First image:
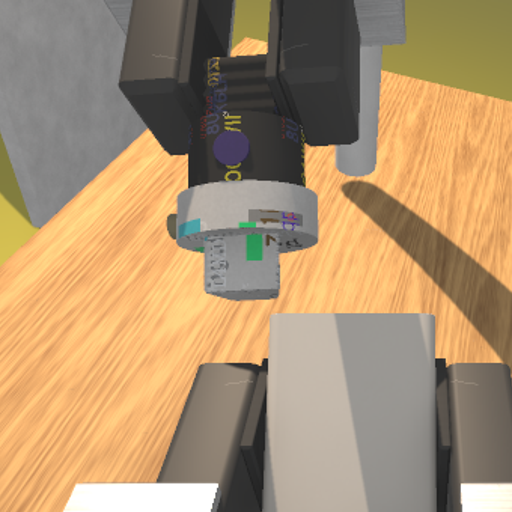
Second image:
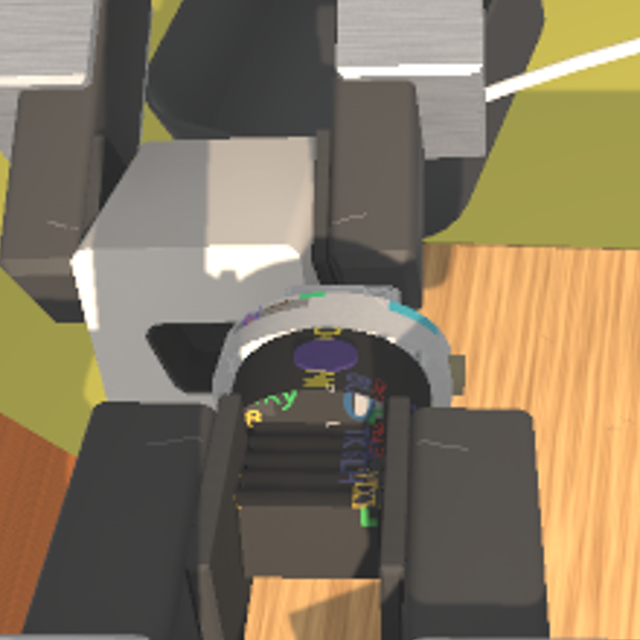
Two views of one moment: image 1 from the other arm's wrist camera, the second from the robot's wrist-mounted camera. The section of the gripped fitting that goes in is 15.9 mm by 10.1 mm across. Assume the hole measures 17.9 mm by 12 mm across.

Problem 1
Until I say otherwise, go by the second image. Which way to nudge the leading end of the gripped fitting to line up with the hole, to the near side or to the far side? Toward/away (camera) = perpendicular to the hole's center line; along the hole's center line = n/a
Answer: far side
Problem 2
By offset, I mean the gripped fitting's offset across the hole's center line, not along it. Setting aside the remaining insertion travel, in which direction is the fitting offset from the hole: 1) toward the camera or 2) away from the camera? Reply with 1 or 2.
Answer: 1
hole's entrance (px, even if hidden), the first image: (355, 333)
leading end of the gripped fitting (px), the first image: (248, 295)
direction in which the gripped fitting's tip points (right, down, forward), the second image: [-0.03, -0.53, 0.85]
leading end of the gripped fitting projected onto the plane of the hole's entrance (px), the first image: (247, 322)
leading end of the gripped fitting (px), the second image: (344, 315)
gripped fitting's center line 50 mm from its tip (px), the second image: (311, 535)
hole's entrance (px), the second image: (212, 359)
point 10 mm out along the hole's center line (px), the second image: (199, 396)
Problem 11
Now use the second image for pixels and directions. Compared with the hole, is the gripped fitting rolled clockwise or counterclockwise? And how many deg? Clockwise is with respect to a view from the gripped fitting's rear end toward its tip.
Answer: clockwise, 4°
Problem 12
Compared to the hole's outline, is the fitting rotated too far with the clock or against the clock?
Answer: with
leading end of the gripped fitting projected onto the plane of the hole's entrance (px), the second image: (348, 294)
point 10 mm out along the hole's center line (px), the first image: (355, 291)
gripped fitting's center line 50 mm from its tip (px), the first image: (247, 74)
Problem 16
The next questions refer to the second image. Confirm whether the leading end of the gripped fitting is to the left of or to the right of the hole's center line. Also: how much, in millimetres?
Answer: right, 16.7 mm
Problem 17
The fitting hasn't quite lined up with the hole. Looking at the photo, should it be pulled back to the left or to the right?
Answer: It should be pulled back to the left.
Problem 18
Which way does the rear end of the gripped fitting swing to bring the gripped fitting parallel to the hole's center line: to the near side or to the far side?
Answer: far side
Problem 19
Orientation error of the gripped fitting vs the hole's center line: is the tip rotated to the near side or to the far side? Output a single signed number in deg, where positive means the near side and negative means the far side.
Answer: -3
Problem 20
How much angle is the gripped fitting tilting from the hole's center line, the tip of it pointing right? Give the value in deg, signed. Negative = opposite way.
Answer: -1
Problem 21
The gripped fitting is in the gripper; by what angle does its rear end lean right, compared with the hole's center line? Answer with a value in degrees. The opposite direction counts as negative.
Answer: 1
